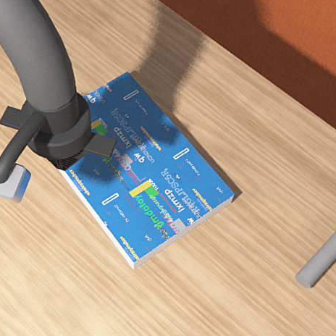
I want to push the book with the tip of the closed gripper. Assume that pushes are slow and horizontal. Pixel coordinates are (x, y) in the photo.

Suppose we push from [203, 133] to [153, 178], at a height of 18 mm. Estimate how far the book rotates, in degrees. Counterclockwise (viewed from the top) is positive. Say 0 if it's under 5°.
-23
